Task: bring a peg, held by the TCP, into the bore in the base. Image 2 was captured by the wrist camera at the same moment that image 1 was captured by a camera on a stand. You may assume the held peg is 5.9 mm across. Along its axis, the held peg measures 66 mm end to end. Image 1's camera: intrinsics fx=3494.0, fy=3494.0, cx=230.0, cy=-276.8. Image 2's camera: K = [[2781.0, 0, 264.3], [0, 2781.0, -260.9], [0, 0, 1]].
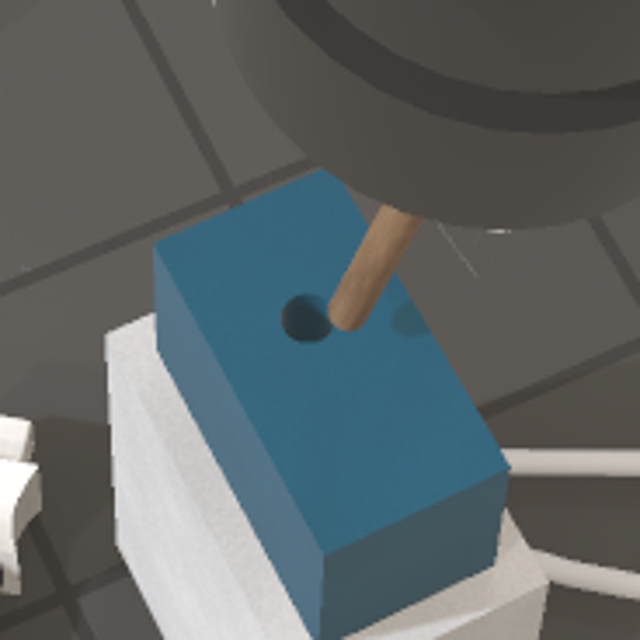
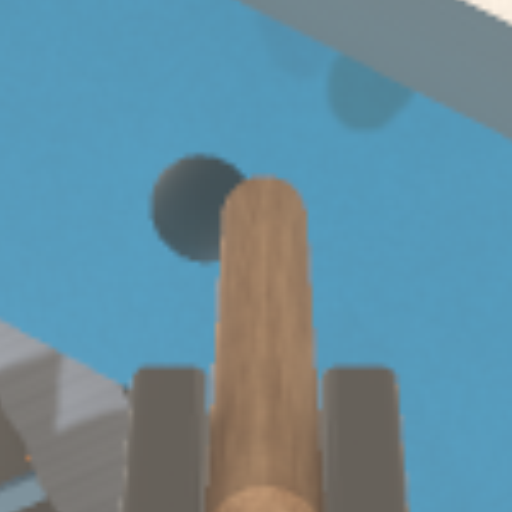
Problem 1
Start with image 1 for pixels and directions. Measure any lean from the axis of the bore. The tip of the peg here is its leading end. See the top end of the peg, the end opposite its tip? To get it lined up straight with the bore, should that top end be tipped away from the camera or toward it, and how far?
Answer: Away from the camera, 5.8 degrees.
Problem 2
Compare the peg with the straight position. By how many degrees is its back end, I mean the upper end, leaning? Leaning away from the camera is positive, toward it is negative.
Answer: -5.8°
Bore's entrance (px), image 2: [203, 208]
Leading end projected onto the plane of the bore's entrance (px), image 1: [345, 333]
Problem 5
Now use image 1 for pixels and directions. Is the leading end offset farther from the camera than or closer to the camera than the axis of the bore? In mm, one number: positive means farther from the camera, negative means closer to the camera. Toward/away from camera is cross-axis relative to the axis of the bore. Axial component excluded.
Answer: -2
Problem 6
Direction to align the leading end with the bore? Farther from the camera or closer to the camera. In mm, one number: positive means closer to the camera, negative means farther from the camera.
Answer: -2
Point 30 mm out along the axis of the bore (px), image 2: [99, 327]
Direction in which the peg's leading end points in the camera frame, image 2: [0.00, -0.07, 1.00]
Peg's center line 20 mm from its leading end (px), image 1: [374, 263]
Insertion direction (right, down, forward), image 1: [0.00, 0.59, 0.80]
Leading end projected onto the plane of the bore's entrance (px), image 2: [281, 192]
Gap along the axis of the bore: 6 mm
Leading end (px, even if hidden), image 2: [264, 214]
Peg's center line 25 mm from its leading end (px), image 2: [264, 312]
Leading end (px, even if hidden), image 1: [347, 313]
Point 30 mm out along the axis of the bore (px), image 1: [312, 220]
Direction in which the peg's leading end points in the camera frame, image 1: [-0.16, 0.49, 0.85]
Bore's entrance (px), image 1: [307, 318]
